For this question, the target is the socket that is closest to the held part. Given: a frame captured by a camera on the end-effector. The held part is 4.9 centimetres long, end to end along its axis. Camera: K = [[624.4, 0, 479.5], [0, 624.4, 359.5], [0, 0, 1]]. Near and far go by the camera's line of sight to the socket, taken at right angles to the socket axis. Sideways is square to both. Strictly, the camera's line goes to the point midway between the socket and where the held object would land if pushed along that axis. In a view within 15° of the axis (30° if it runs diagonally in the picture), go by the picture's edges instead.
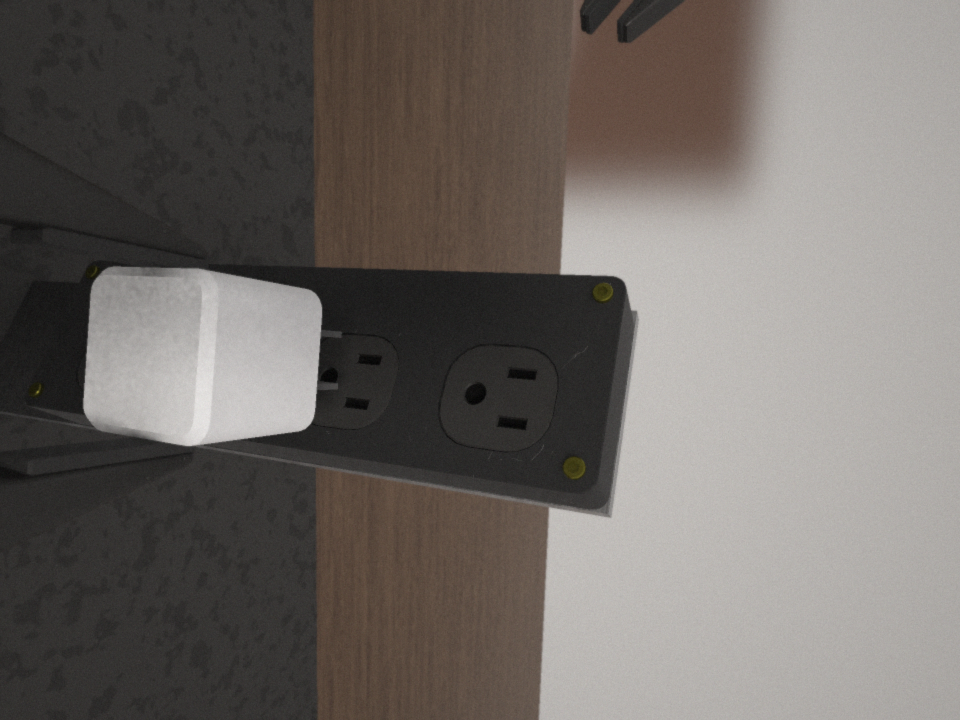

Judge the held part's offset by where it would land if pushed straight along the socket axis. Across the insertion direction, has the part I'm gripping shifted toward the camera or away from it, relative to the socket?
It has shifted away from the camera.

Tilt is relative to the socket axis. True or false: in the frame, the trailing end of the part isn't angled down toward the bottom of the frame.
False

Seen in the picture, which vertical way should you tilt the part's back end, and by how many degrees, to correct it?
Up, 20°
